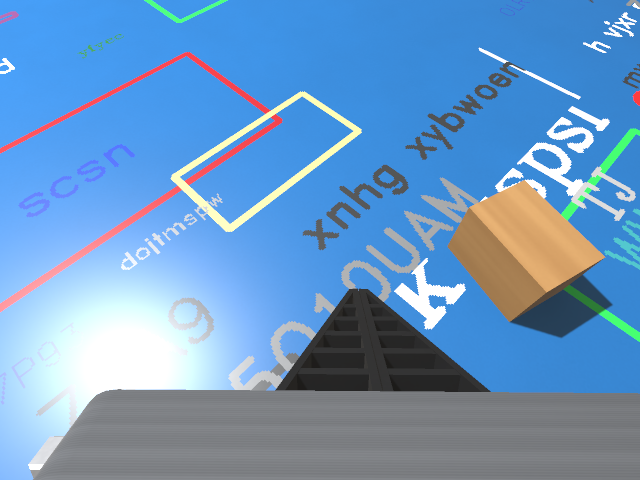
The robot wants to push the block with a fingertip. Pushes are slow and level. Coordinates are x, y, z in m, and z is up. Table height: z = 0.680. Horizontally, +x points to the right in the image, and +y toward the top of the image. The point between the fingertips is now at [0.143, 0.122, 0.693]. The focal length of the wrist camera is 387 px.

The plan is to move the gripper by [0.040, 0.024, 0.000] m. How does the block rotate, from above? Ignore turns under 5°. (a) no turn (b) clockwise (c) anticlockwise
b
